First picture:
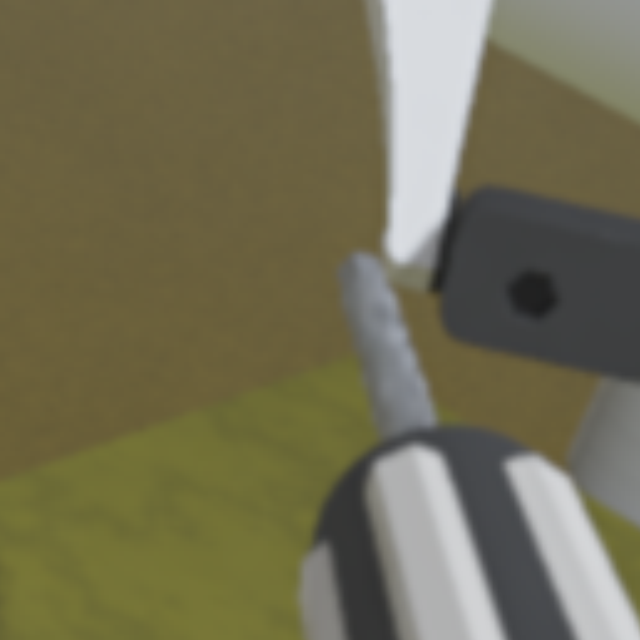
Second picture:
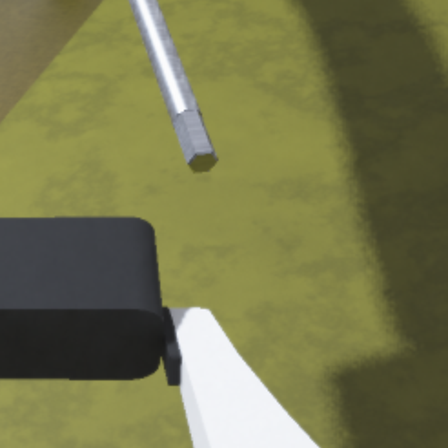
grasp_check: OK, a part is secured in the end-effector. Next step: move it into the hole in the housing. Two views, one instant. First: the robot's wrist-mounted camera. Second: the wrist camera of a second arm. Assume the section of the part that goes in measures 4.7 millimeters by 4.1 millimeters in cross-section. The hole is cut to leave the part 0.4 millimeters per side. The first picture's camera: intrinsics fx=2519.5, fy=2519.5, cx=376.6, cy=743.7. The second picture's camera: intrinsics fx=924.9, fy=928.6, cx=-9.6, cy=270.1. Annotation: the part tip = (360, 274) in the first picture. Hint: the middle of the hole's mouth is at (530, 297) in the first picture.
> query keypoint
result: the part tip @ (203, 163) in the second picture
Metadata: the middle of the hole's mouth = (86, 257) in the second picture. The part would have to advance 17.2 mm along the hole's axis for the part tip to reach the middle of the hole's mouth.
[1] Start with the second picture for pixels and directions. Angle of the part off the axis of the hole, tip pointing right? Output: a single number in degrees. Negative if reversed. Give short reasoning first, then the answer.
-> Tip at (203, 163)
30 mm back along its center line: (160, 47)
If it were straight, that would be at (184, 46)
The difference has a component of 24.1 px left
At about 6.02 px/mm, that's 24.1 / 6.02 = 4.0 mm
Its back end leans asin(4.0 / 30) = 8° that way, so its tip points right
Answer: 8
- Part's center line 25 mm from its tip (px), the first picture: (379, 339)
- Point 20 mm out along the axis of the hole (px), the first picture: (530, 339)
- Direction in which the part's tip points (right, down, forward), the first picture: [-0.08, -0.40, 0.91]
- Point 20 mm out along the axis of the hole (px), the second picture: (83, 161)
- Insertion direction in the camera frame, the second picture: [-0.05, 0.74, -0.67]
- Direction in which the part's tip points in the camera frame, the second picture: [0.09, 0.73, -0.68]
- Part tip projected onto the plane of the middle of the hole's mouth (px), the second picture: (217, 247)
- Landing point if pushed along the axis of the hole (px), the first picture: (370, 242)
